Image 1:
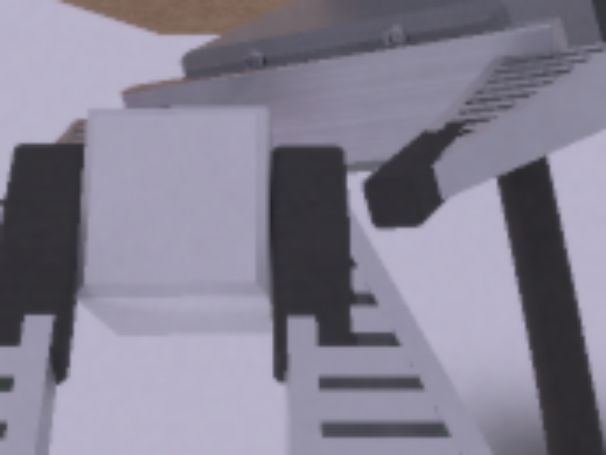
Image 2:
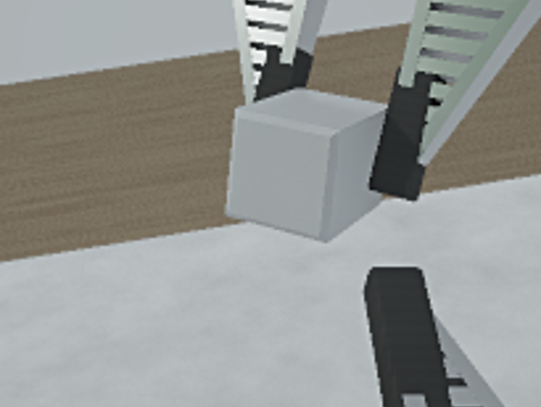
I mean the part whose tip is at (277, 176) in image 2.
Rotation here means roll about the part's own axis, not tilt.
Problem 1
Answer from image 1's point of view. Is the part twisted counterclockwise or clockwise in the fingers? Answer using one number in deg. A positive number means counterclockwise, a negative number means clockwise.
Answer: 0
